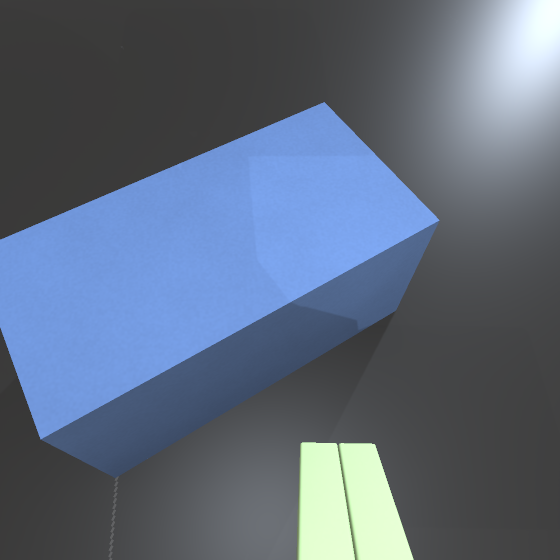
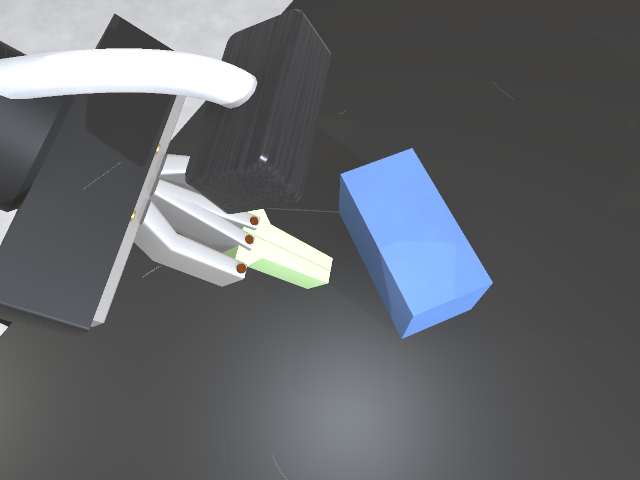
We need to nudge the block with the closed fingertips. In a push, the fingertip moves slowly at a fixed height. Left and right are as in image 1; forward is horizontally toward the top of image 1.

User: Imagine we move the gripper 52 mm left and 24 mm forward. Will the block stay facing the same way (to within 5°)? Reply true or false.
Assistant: false
